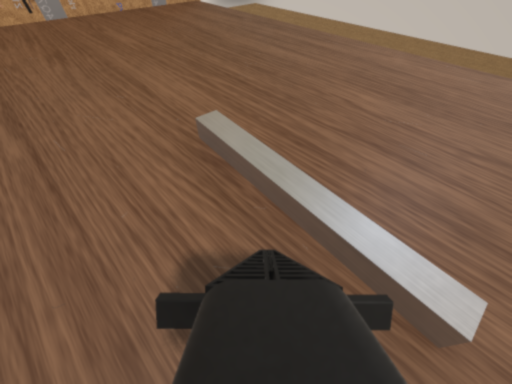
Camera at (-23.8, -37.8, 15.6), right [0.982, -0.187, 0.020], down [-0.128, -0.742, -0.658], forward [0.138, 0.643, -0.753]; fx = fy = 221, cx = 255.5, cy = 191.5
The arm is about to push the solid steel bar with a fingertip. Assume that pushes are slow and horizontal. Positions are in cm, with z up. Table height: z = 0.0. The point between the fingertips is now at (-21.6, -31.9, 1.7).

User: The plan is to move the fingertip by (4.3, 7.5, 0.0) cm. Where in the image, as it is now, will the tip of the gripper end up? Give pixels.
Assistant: (295, 173)

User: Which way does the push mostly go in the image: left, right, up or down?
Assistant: up

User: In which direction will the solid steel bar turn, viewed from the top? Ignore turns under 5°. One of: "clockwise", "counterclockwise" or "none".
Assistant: none
